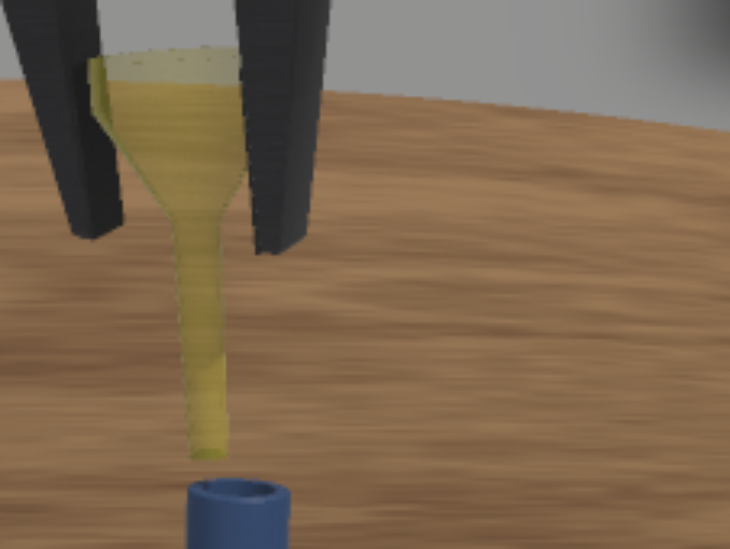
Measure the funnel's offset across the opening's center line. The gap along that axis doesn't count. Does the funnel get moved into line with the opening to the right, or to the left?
right
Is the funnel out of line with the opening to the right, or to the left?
left
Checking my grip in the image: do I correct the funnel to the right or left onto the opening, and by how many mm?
Right, 6.2 mm
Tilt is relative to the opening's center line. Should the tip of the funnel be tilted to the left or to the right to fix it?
The tip should be tilted to the left.
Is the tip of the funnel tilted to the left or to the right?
The tip is tilted to the right.
